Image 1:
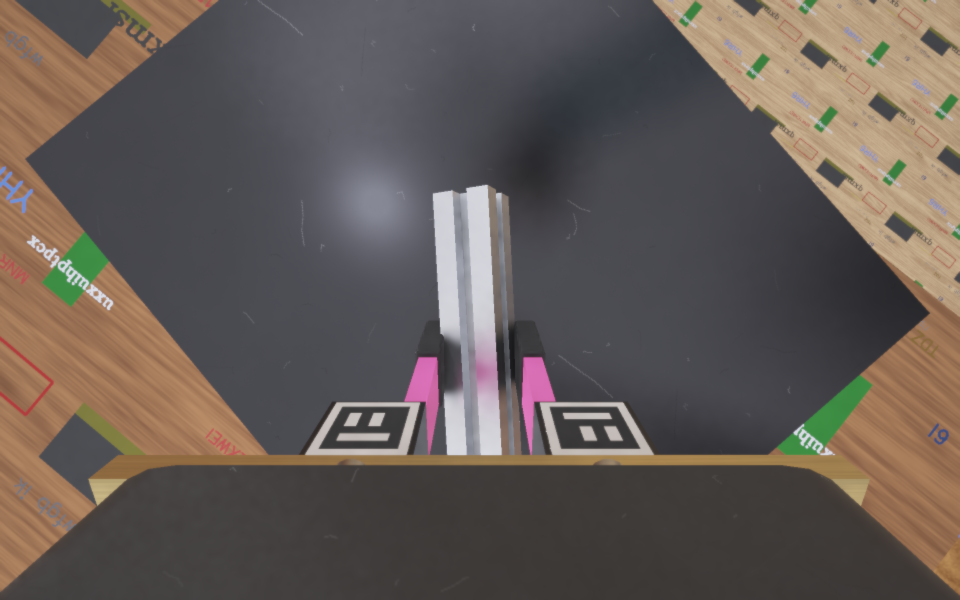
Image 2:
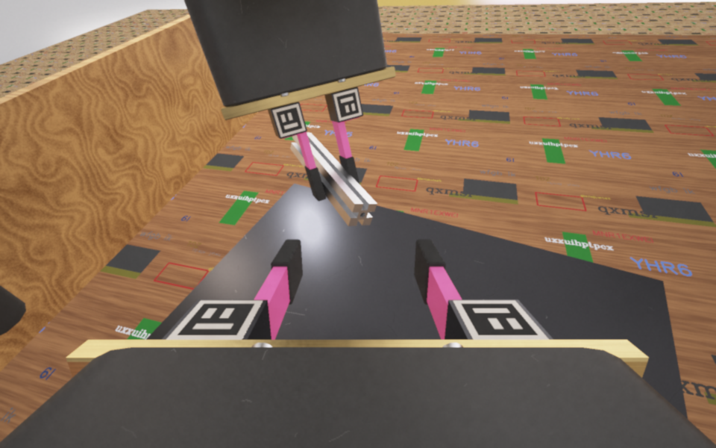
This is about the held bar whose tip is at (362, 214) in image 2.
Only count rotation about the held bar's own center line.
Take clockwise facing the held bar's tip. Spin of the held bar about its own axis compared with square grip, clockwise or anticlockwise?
clockwise
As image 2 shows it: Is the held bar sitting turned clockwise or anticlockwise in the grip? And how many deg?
23° clockwise
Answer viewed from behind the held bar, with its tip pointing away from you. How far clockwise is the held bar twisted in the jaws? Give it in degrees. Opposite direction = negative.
-23
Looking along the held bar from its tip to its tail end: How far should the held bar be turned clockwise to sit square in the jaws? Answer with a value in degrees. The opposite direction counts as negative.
-23
